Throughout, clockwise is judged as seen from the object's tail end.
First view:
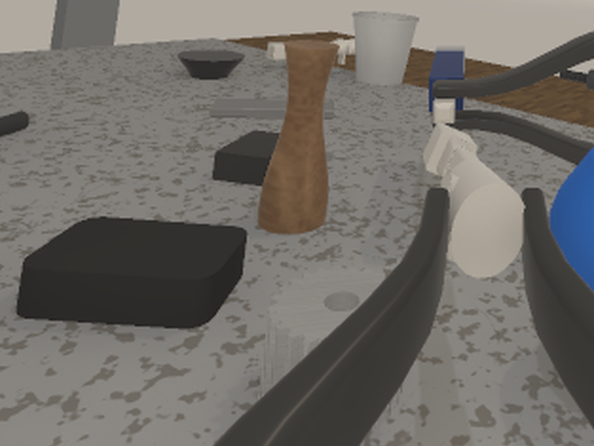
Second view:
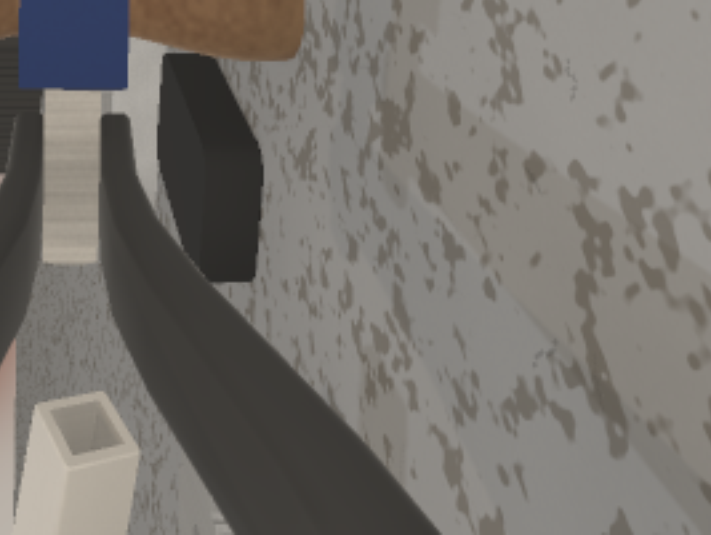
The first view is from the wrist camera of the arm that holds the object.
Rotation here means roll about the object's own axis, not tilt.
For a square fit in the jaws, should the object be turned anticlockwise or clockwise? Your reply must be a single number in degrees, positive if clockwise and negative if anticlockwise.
-23.9
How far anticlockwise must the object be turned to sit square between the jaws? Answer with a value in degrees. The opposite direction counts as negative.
23.9
